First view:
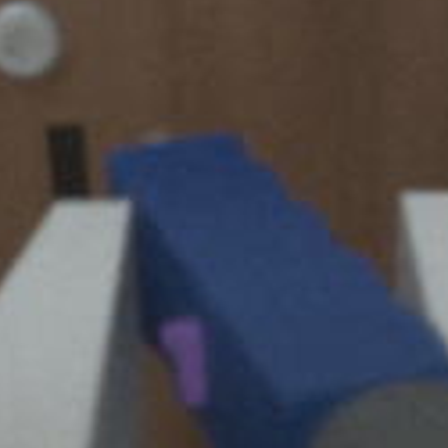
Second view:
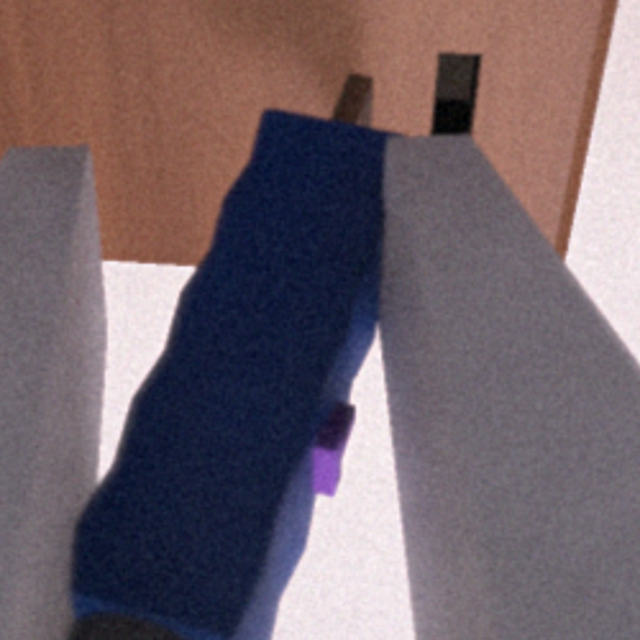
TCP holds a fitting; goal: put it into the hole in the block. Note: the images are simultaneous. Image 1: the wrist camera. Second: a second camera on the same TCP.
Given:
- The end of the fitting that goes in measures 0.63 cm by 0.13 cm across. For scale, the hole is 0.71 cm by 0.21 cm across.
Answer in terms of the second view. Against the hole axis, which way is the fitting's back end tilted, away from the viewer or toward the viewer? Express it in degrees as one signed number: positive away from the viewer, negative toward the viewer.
1
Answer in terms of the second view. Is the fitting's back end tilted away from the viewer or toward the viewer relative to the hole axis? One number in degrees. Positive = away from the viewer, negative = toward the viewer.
1
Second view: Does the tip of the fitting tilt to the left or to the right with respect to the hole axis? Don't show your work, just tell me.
right
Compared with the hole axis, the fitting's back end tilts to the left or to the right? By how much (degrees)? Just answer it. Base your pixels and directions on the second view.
12° left
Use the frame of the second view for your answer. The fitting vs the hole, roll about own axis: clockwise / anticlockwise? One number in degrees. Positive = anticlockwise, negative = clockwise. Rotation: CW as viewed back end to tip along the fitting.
0
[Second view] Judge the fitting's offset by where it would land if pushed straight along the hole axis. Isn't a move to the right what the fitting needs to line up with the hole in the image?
Yes
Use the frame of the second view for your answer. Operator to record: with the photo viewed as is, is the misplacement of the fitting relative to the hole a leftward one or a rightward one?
Leftward
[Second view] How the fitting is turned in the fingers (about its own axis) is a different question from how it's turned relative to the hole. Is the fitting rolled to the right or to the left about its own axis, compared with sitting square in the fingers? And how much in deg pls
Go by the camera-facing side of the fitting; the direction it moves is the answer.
0°
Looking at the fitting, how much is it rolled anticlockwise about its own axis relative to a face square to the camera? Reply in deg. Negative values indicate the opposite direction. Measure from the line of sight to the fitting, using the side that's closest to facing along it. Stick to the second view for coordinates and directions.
13
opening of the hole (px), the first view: (70, 183)
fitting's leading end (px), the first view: (154, 185)
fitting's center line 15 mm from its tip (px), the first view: (237, 293)
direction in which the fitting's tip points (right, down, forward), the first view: [-0.30, -0.40, 0.87]
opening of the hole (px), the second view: (454, 108)
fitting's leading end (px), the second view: (360, 119)
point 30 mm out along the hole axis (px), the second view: (448, 637)
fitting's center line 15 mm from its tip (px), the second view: (274, 339)
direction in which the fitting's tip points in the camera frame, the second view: [0.33, -0.70, 0.63]
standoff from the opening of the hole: 1 mm
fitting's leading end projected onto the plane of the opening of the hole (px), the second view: (361, 102)
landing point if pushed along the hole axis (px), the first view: (152, 177)
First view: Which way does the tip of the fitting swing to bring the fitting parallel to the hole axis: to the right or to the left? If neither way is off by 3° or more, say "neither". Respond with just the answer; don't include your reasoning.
right
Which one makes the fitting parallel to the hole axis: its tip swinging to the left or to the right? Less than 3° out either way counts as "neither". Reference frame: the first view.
right
